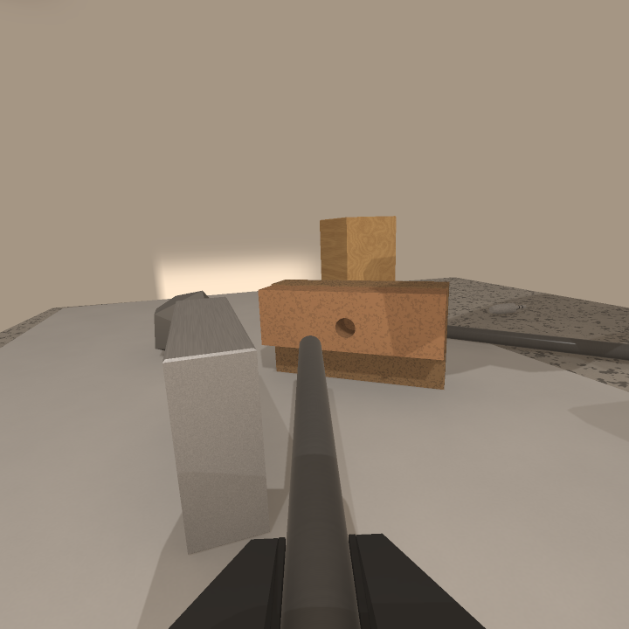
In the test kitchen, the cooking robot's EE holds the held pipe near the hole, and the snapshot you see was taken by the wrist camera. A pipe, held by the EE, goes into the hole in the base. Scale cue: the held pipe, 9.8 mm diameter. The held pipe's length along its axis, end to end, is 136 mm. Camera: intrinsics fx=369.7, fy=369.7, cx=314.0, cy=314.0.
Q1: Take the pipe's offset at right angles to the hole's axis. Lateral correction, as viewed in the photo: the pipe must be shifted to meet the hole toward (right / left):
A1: Right

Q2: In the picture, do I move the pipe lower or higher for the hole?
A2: Move it higher in the picture.

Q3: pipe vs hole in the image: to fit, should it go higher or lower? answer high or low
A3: high

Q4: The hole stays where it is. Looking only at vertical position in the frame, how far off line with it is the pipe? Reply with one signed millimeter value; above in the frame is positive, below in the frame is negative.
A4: -3 mm

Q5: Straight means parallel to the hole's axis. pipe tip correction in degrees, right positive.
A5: 22

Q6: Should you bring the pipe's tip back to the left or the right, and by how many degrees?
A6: The right, 22°
